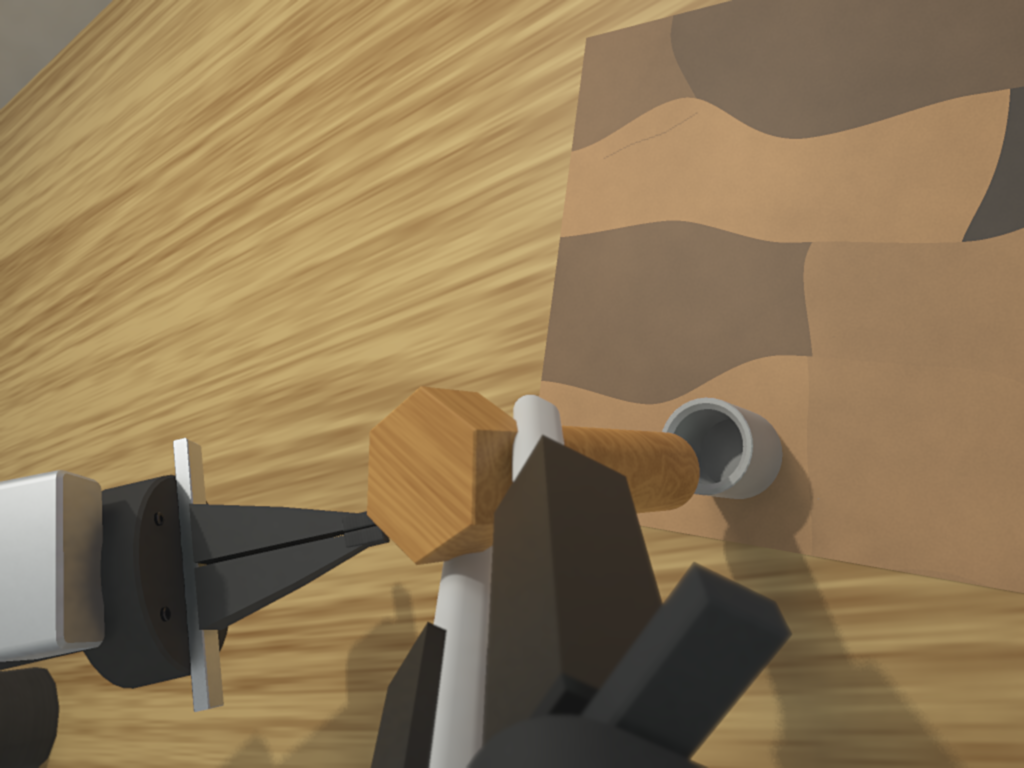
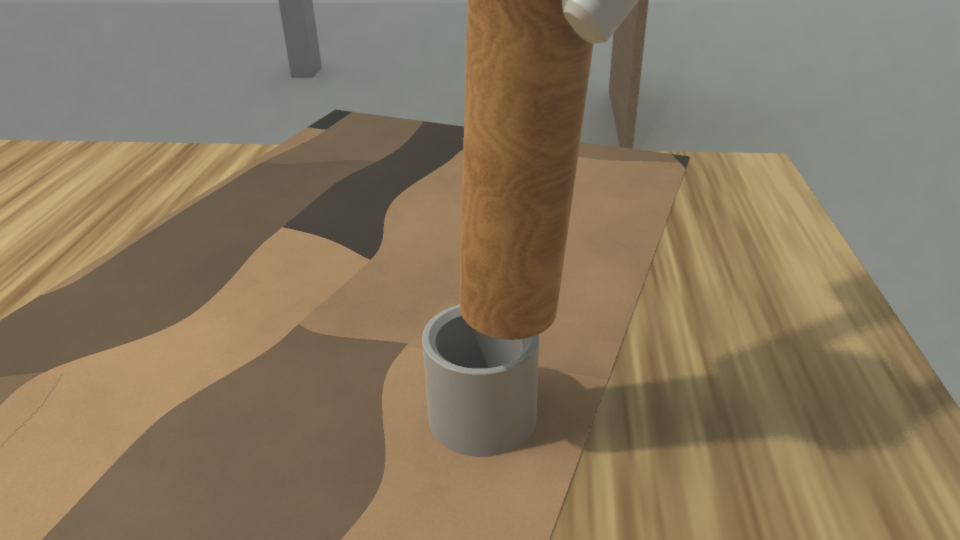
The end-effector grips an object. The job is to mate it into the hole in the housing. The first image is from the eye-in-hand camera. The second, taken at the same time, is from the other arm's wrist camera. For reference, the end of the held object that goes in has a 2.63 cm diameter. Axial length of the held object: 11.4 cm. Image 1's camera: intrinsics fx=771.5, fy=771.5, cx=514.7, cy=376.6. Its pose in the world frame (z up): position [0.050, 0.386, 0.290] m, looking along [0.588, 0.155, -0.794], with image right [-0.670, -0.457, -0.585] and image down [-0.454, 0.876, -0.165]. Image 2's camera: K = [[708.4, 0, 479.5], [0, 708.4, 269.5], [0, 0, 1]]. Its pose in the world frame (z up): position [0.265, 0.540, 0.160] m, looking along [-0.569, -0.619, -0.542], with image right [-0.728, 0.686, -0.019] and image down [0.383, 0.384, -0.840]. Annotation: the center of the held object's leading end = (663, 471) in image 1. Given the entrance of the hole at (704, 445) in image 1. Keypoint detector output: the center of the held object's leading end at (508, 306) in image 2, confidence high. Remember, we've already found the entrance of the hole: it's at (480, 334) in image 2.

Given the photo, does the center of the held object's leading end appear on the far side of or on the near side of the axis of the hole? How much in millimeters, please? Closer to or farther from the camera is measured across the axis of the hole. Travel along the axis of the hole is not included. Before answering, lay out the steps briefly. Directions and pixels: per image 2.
Image 2: tip at (508, 306), hole at (480, 334)
Image 1: tip at (663, 471), hole at (704, 445)
Let g be the gap along the axis, d the offset away from image 2's camera, and s the offset to the right in image 2
s ≈ 7.8 mm
In image 2 it looks 7.4 mm out along the axis: 0.79 g + 0.62 d - 0.01 s = 7.4
In image 1 it looks 11.0 mm out along the axis: 0.39 g - 0.81 d - 0.44 s = 11.0
Solving: g = 17.0 mm, d = -9.6 mm
=> near side, 9.6 mm

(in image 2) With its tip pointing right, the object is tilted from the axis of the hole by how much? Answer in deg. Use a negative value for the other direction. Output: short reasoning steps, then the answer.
Tip at (508, 306)
50 mm back along its center line: (521, 137)
If it were straight, that would be at (508, 130)
The difference has a component of 12.5 px right
At about 4.38 px/mm, that's 12.5 / 4.38 = 2.9 mm
Its rear end leans asin(2.9 / 50) = 3° that way, so its tip points left
=> -3

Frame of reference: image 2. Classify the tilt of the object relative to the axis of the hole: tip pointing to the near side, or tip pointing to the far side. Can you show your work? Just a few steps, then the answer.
If it were straight, the object would be seen about 54° from end-on
It's seen about 50° from end-on
Its rear end leans 54 - 50 = 4° to the near side, so its tip points to the far side
=> far side
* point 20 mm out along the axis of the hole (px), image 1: (680, 440)
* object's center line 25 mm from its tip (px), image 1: (624, 471)
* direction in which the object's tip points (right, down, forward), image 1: [0.64, 0.09, 0.77]
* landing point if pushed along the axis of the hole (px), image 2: (507, 355)
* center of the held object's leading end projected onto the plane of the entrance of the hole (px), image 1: (684, 474)
